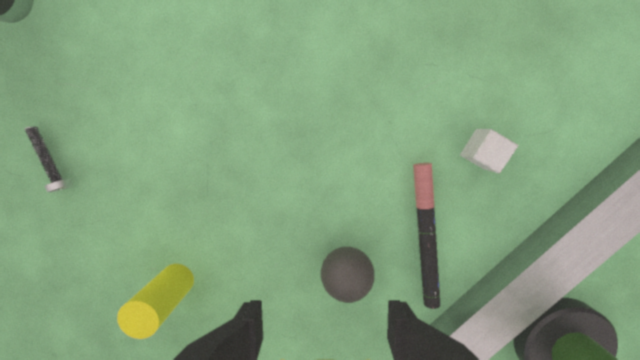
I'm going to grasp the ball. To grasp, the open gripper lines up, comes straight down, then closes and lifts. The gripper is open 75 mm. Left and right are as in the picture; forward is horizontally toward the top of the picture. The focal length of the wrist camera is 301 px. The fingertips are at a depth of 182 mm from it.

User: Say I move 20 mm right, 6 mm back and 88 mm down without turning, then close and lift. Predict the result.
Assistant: It's held firmly, and lifts cleanly.

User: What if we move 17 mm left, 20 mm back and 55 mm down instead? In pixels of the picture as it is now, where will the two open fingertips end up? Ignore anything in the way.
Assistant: (255, 298) and (349, 298)

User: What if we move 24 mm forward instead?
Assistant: (261, 282) and (388, 282)
